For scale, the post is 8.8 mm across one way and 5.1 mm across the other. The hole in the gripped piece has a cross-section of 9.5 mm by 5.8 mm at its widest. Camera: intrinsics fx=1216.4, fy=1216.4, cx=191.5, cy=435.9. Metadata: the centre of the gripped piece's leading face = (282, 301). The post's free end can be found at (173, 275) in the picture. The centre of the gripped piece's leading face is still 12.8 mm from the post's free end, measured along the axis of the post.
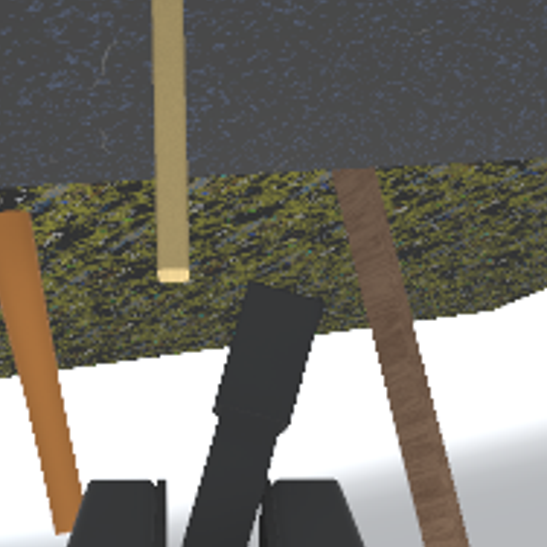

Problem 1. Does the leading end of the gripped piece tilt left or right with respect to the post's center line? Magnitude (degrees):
17° right
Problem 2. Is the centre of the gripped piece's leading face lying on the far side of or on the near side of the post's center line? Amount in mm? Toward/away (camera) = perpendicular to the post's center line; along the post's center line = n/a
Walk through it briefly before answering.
Leading end at (282, 301), post at (173, 275)
Gap along the axis ≈ 12.8 mm
Pushed straight on, it lands at (279, 203)
Its miss has a component of 68.4 px to the near side
Scale that way ≈ 1.73 px/mm
Offset = 68.4 / 1.73 = 39.5 mm
=> 39.5 mm to the near side
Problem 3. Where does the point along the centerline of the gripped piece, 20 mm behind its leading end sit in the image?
(240, 450)
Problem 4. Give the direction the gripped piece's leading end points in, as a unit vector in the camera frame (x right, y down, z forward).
[0.27, -0.96, 0.09]
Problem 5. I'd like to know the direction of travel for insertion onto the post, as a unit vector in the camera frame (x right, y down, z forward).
[-0.02, -1.00, 0.09]
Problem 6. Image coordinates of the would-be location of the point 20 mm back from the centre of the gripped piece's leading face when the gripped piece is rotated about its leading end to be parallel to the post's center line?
(287, 456)
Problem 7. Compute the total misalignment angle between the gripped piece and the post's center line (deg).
17
